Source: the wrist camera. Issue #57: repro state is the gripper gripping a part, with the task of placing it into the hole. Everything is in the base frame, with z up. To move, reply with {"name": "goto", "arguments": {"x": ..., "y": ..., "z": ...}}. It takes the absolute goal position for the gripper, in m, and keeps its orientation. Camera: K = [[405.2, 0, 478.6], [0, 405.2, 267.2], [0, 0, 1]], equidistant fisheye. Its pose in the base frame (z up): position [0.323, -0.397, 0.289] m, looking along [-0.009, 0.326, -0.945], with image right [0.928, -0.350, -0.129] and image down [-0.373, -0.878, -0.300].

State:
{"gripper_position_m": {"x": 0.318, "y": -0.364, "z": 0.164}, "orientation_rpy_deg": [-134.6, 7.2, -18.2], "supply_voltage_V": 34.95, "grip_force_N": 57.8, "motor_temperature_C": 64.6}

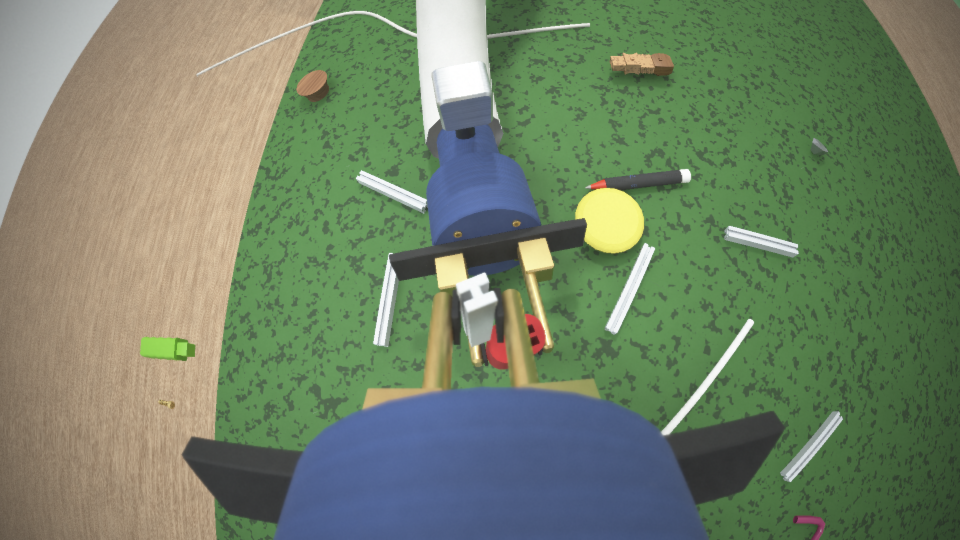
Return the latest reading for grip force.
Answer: 57.8 N
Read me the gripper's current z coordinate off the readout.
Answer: 0.164 m
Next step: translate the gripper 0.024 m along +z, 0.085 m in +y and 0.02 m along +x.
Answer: {"name": "goto", "arguments": {"x": 0.338, "y": -0.279, "z": 0.188}}
